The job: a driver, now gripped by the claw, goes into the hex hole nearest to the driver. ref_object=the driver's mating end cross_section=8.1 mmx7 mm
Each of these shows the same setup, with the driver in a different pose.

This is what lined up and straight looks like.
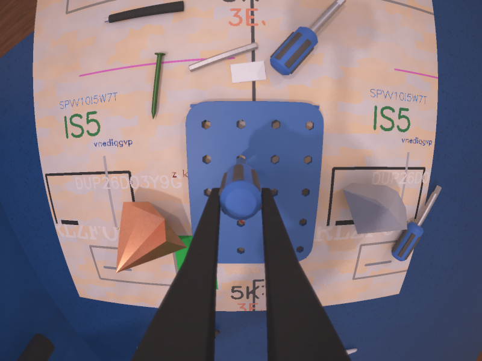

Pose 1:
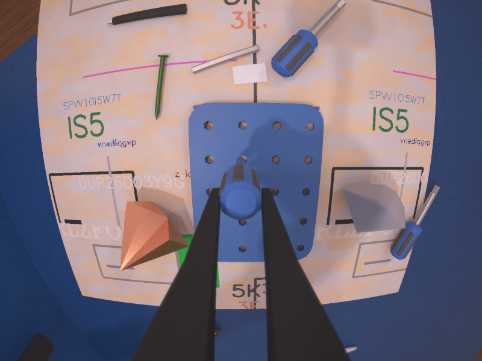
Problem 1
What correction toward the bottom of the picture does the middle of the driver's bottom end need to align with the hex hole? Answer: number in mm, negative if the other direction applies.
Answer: 1.2
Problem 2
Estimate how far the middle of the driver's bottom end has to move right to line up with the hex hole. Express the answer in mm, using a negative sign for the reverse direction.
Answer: 1.6
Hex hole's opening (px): (242,159)
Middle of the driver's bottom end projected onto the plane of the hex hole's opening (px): (240,158)
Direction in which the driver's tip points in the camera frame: [0.00, -0.29, 0.96]

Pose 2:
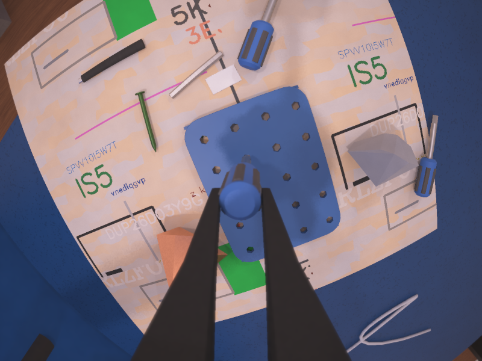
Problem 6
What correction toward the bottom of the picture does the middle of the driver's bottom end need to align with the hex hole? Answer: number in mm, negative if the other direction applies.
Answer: 4.1
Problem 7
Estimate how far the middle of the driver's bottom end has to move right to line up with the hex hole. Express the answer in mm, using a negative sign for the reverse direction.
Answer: 1.4
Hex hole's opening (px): (246,158)
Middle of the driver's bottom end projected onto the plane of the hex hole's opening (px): (245,154)
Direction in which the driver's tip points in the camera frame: [0.06, -0.31, 0.95]

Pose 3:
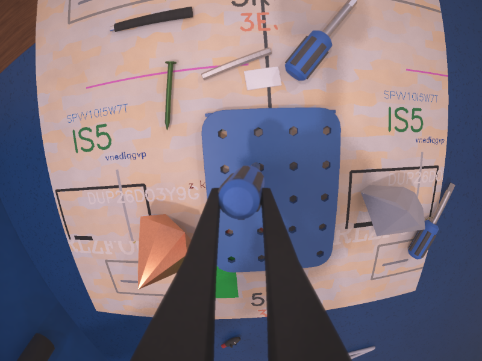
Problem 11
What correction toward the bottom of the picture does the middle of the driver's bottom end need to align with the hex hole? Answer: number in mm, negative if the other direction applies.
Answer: 2.0
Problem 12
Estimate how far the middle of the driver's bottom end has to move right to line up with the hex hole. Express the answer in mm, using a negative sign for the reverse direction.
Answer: 3.2
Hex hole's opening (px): (259,167)
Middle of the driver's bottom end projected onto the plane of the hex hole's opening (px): (255,165)
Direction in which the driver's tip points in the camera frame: [0.15, -0.23, 0.96]

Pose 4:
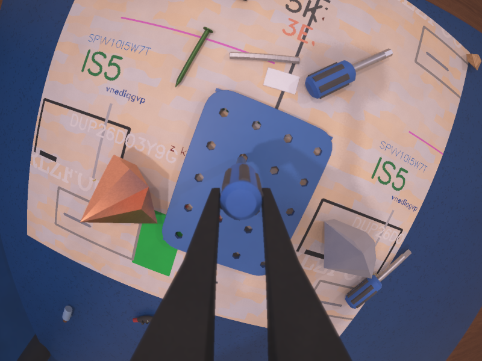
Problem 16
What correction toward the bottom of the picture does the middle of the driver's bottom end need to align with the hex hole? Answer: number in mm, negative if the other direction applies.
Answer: -0.7
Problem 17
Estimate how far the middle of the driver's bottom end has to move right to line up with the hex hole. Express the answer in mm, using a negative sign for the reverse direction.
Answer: 1.8
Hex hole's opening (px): (243,158)
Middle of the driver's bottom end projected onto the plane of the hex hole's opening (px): (241,159)
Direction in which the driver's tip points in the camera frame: [0.00, -0.29, 0.96]

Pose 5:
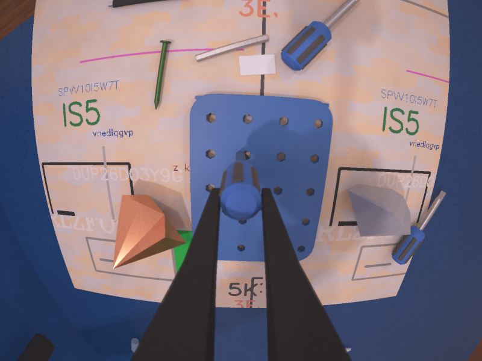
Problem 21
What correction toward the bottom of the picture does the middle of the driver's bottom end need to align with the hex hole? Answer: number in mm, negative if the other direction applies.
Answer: 0.7
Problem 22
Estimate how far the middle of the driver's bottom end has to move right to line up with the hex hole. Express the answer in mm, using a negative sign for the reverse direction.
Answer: 4.5
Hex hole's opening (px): (245,155)
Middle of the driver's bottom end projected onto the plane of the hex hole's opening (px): (240,154)
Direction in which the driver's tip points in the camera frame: [0.00, -0.35, 0.94]

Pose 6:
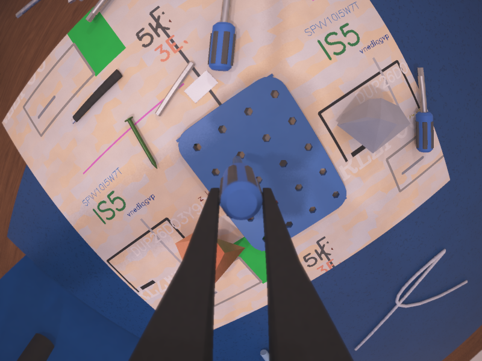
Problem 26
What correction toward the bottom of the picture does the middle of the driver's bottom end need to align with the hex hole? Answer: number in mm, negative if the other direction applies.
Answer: 3.3
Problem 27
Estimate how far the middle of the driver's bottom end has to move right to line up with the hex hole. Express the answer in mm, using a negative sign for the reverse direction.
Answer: 3.6
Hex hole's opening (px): (240,155)
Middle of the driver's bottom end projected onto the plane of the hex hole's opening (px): (237,152)
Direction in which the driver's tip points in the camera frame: [-0.04, -0.30, 0.95]

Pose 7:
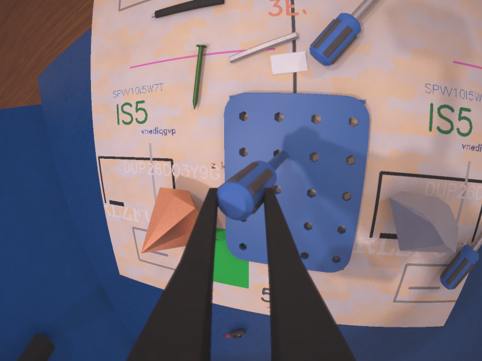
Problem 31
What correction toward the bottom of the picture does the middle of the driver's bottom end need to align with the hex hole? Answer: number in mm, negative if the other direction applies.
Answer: 0.0
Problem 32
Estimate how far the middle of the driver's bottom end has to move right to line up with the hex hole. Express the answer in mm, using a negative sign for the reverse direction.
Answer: -4.8
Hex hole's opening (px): (277,154)
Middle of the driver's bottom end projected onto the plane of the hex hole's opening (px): (283,154)
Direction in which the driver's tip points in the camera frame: [0.41, -0.34, 0.85]
